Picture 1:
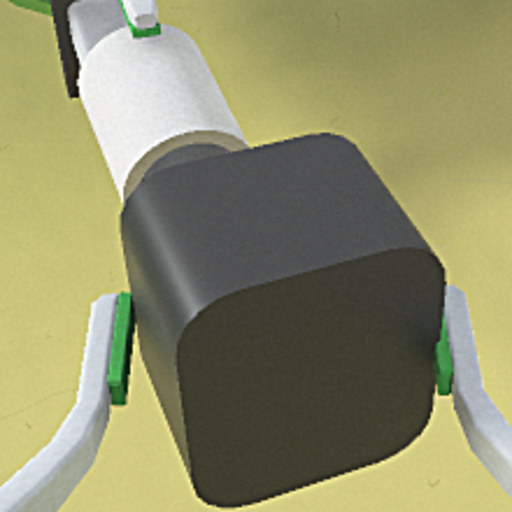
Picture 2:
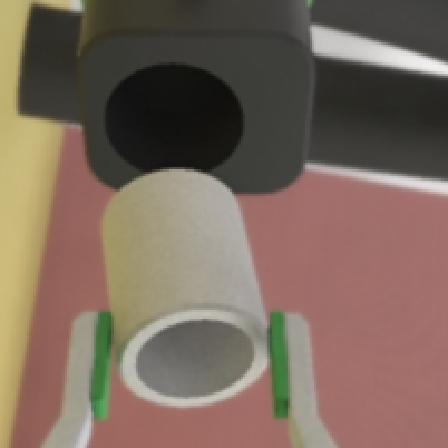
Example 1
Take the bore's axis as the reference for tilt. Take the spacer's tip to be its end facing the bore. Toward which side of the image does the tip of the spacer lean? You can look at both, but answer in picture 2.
Left
